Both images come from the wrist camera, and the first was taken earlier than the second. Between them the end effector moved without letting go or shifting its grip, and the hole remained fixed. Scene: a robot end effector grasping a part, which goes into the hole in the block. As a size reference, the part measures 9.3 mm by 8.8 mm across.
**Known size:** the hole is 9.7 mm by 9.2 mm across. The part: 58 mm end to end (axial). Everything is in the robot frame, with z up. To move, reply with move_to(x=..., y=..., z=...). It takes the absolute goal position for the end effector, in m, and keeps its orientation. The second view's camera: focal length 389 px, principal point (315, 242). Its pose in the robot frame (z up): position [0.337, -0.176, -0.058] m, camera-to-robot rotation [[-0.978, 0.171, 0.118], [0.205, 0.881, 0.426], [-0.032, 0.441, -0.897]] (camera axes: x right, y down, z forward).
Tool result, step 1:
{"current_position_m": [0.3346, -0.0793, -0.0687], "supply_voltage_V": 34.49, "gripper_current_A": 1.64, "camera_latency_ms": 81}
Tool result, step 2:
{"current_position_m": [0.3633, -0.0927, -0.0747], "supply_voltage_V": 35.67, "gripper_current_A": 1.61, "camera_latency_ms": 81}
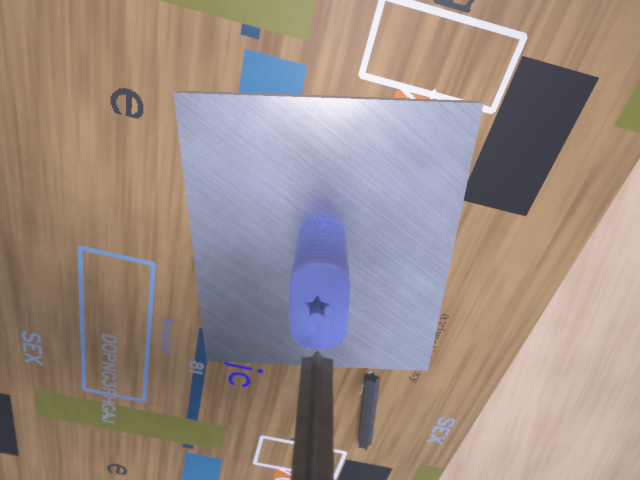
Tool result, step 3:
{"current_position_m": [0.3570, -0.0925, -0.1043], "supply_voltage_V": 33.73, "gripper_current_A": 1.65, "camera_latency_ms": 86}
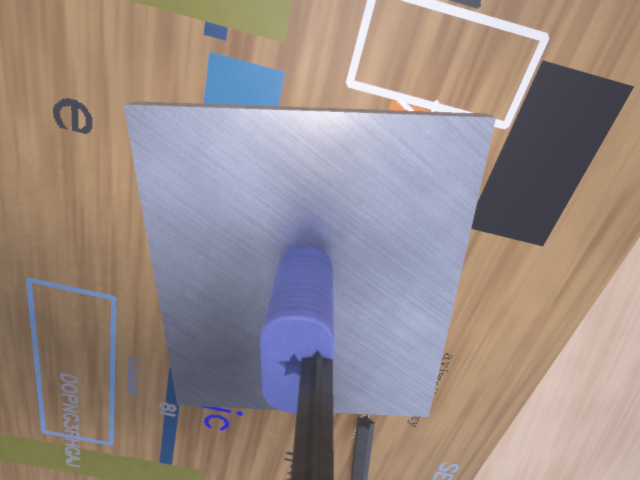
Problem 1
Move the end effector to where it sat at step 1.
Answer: move_to(x=0.3346, y=-0.0793, z=-0.0687)
